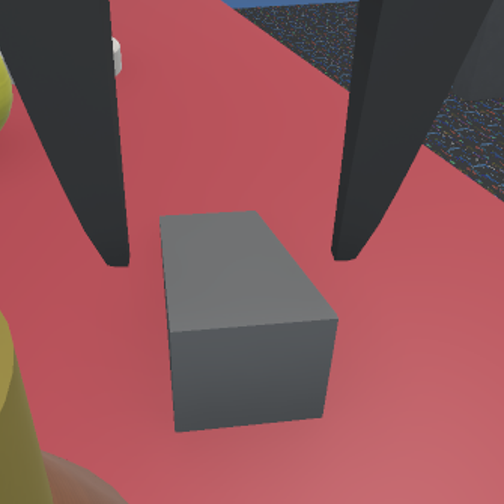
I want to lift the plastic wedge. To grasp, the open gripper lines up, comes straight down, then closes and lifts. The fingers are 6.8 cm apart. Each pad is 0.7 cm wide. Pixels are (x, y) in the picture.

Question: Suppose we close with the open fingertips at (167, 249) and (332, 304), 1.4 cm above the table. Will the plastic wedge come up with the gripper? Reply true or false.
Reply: false
